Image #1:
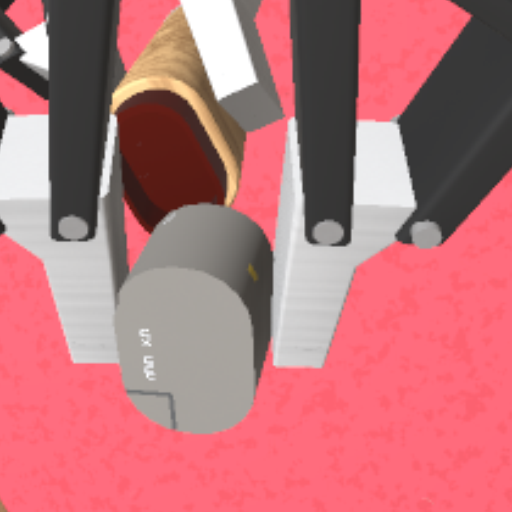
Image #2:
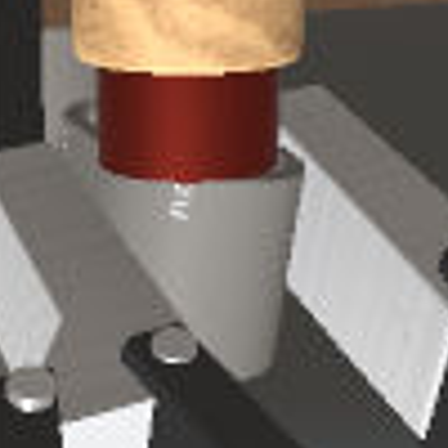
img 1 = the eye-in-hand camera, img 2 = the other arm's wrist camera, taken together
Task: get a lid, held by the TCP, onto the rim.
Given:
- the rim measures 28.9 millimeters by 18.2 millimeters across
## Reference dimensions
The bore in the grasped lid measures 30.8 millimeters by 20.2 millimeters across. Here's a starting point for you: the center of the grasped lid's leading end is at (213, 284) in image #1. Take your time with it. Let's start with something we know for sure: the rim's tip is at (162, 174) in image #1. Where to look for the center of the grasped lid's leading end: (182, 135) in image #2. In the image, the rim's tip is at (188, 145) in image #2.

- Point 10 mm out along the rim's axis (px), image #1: (155, 193)
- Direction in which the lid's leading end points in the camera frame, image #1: [0.22, -0.64, 0.74]
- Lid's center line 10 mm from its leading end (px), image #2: (170, 215)
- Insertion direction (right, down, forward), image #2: [0.00, -0.98, -0.21]
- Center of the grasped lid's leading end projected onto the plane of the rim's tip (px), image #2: (182, 98)
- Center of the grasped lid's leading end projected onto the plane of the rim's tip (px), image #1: (215, 273)
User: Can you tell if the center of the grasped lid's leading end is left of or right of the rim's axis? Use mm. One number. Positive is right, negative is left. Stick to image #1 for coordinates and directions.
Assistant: 14.5
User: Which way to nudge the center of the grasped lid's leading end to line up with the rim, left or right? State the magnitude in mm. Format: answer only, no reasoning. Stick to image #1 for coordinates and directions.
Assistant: 14.5 mm left
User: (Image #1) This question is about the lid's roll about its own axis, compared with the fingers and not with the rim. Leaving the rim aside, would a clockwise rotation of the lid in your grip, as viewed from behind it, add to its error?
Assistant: No
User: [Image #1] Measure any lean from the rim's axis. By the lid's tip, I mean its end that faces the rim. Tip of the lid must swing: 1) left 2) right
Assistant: 1
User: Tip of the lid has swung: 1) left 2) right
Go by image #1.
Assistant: 2
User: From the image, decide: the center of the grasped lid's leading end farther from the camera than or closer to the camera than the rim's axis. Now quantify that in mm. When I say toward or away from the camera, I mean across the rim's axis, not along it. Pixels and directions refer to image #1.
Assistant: 18.0 mm farther
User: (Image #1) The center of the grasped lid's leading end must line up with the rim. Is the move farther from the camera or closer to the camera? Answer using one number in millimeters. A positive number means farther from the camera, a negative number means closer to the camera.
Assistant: -18.0
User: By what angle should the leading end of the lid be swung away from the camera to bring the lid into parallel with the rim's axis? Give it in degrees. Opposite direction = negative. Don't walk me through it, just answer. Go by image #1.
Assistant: 5
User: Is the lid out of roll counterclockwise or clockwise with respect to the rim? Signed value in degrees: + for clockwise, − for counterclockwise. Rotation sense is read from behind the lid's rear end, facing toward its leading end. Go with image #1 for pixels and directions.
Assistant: 24
